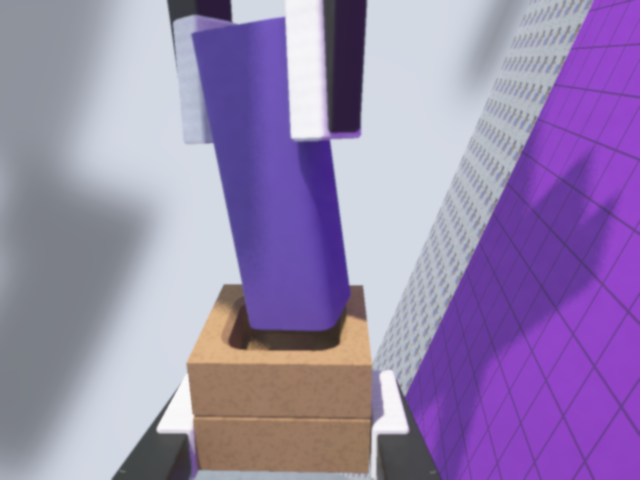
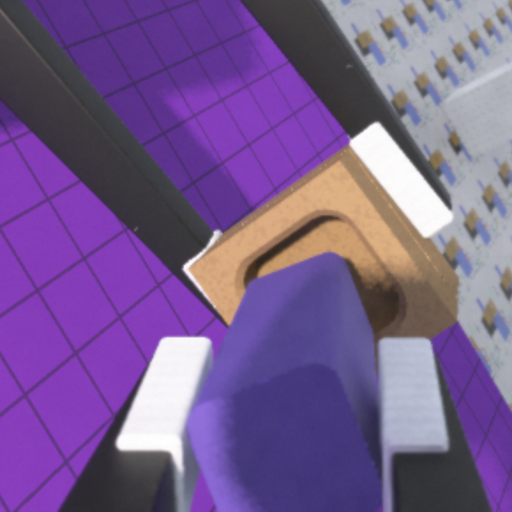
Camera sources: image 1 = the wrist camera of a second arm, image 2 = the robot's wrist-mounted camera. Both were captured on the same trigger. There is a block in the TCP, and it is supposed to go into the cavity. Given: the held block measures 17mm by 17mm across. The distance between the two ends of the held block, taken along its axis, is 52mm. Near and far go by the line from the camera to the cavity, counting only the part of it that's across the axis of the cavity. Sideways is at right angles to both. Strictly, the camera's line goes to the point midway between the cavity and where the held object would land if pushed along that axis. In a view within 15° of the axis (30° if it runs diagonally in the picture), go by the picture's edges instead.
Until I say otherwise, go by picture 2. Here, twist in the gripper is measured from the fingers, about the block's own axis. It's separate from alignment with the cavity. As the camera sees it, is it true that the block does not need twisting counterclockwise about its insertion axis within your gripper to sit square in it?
Yes
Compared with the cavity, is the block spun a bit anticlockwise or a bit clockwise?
clockwise
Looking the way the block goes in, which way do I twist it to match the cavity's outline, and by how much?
Counterclockwise, 15°
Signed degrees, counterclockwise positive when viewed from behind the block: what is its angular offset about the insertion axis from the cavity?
-15
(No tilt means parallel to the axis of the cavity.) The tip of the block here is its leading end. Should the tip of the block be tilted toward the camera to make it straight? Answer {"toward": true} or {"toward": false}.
{"toward": true}
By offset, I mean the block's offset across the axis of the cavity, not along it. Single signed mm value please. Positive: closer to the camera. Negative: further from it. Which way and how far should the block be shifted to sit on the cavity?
3.3
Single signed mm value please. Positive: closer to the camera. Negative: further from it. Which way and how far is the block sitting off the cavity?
-3.3
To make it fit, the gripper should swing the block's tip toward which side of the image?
Right
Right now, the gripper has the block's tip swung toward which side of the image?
Left
